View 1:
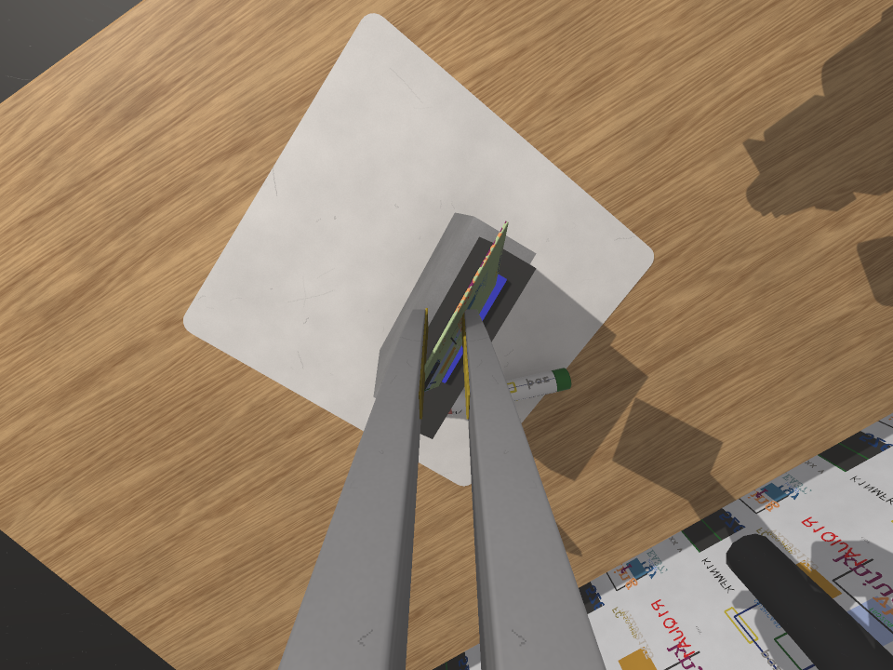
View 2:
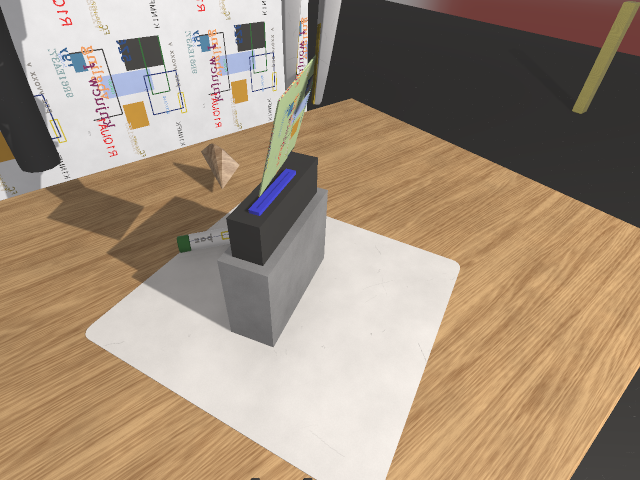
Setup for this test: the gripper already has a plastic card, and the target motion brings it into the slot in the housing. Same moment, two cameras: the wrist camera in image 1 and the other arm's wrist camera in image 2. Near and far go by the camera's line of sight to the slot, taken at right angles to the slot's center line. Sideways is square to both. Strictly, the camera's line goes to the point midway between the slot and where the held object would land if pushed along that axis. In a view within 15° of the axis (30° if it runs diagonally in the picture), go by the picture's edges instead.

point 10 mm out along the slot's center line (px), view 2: (273, 177)
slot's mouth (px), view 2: (273, 188)
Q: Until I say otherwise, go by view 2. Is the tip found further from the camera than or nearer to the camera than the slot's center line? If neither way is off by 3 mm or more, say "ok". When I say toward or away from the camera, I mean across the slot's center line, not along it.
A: ok
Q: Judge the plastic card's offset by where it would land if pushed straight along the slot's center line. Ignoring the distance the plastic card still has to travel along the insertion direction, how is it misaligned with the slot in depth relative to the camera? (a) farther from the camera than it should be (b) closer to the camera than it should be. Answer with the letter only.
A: b
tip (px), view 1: (466, 334)
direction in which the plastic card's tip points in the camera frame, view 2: [-0.25, 0.46, 0.85]
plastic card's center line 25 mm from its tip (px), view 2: (282, 148)
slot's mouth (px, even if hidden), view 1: (467, 328)
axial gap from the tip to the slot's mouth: 16.4 mm
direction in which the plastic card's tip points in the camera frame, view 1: [0.07, 0.08, 0.99]
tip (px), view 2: (277, 171)
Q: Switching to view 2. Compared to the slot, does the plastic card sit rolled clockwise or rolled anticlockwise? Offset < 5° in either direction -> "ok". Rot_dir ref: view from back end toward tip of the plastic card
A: ok
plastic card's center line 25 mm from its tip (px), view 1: (465, 329)
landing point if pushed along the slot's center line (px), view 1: (461, 325)
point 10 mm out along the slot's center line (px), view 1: (470, 334)
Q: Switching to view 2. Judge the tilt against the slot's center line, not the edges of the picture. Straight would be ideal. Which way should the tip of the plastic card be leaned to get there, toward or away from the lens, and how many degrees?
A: Toward the lens, 22°
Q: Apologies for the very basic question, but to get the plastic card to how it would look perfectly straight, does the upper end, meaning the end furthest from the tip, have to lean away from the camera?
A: Yes
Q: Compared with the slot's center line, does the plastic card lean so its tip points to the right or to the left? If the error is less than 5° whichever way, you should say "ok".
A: left
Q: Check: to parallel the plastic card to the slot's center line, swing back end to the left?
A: yes
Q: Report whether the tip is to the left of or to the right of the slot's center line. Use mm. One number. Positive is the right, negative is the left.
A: +3.1
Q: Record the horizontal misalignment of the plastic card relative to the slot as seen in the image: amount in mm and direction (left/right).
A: 3.1 mm right
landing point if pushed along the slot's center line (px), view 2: (278, 190)
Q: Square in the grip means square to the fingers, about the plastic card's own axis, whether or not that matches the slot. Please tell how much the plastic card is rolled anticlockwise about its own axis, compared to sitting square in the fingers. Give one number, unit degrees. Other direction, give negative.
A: -29
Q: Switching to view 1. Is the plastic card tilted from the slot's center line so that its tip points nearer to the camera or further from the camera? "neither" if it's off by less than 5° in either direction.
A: further
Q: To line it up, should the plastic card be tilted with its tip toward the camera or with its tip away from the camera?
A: Tilt it 24° with its tip toward the camera.
